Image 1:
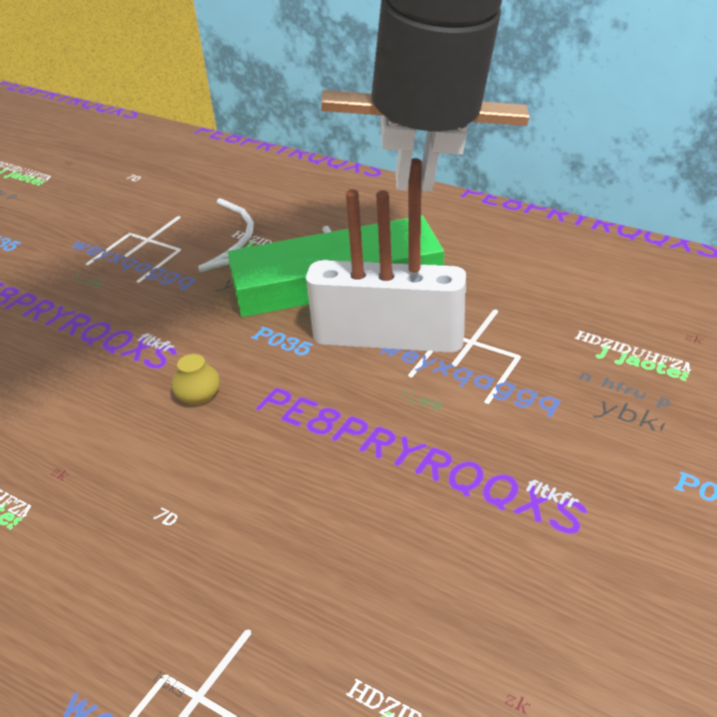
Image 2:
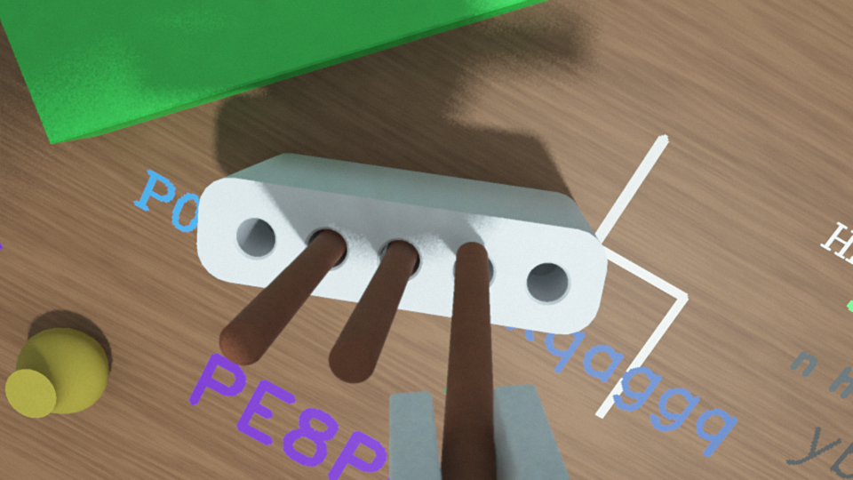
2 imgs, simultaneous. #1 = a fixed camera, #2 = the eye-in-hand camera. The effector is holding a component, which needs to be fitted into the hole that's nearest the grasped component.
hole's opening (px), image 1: (414, 277)
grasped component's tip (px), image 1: (414, 269)
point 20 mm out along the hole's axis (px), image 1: (414, 249)
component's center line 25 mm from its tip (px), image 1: (414, 237)
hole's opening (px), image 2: (473, 271)
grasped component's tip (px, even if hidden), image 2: (472, 255)
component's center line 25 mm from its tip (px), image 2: (471, 307)
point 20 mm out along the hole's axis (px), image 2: (470, 300)
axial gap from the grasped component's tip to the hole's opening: 0.26 cm
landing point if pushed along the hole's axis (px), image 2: (472, 252)
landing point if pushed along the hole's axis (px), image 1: (414, 273)
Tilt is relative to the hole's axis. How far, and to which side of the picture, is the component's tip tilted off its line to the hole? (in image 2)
1.7° to the left
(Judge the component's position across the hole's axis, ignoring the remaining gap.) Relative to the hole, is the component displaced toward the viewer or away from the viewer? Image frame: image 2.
Toward the viewer
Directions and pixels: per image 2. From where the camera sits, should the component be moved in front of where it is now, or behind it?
behind
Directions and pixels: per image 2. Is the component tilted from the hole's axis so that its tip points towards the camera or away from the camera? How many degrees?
7.8 degrees towards
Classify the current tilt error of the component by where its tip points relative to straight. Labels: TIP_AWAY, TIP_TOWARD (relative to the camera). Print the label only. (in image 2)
TIP_TOWARD
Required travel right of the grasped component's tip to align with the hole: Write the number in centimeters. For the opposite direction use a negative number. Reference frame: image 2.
0.05
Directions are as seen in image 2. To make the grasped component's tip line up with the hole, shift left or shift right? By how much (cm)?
0.05 cm right
